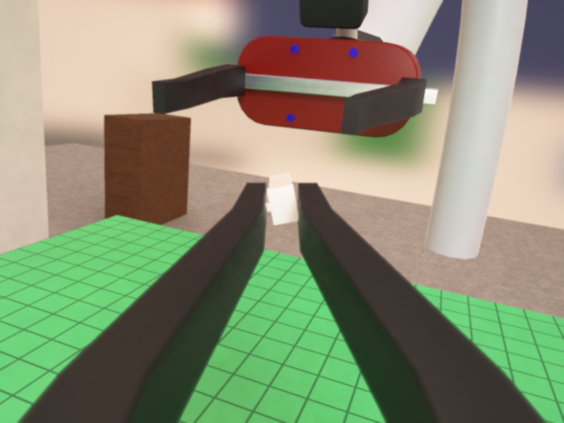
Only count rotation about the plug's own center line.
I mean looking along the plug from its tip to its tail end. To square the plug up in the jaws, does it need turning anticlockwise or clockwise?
anticlockwise
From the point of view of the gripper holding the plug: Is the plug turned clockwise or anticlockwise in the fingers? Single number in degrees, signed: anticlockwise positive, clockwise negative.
10
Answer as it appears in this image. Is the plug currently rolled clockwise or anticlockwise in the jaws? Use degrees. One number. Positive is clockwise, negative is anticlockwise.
-10
